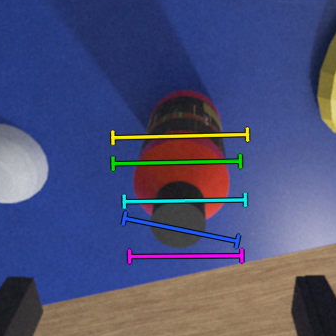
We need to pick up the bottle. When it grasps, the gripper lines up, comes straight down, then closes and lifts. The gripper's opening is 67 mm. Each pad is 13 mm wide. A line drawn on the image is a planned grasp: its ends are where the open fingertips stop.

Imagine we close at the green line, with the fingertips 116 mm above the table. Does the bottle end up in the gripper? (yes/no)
no
